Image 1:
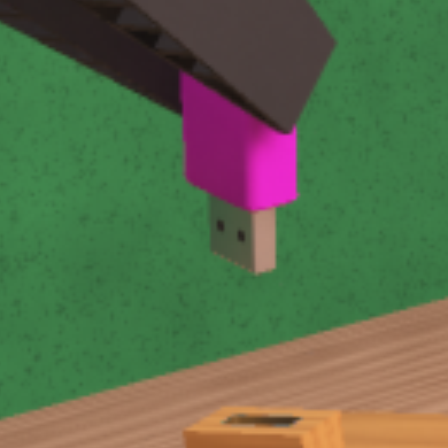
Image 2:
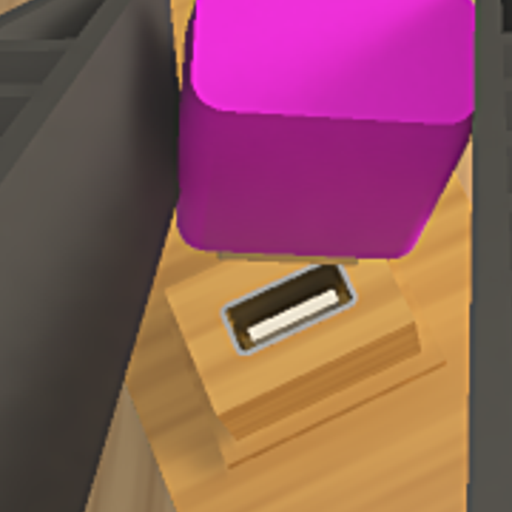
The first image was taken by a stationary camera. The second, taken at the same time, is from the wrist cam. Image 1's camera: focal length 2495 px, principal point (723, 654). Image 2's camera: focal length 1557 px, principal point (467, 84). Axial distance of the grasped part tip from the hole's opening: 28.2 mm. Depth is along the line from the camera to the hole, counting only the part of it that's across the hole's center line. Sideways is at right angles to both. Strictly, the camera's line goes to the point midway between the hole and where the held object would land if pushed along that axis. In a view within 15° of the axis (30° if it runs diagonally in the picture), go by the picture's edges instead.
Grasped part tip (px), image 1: (243, 260)
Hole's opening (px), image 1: (262, 420)
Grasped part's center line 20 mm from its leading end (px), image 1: (239, 142)
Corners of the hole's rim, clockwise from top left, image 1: (221, 423), (236, 415), (302, 417), (288, 426)
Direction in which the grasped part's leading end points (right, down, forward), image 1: [-0.07, 0.86, 0.51]
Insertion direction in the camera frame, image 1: [0.06, 0.93, 0.37]
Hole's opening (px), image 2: (288, 305)
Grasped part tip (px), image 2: (288, 238)
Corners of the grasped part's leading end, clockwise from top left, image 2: (219, 209), (358, 216), (357, 266), (216, 260)
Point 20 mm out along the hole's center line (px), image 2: (260, 245)
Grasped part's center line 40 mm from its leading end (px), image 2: (335, 56)
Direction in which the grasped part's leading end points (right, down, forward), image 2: [-0.18, 0.37, 0.91]
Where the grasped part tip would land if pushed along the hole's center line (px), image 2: (323, 324)
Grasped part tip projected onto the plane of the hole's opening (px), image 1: (265, 427)
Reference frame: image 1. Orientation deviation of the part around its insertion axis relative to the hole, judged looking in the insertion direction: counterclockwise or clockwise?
clockwise
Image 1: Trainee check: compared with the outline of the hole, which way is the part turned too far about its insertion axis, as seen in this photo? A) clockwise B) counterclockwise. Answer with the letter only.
A
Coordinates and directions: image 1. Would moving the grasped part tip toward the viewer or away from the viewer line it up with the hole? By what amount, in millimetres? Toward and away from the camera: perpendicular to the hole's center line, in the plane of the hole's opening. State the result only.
Away, 4.2 mm
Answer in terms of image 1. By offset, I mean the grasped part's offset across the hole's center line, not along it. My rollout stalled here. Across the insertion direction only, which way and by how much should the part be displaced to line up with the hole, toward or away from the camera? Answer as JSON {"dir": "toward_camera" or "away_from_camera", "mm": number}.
{"dir": "away_from_camera", "mm": 4.2}
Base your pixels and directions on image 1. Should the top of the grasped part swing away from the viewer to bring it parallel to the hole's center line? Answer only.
Yes
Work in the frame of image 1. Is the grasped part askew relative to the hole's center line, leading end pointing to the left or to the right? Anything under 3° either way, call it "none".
Left
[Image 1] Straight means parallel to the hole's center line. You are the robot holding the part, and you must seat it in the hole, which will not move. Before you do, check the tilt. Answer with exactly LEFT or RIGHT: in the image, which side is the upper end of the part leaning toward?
RIGHT
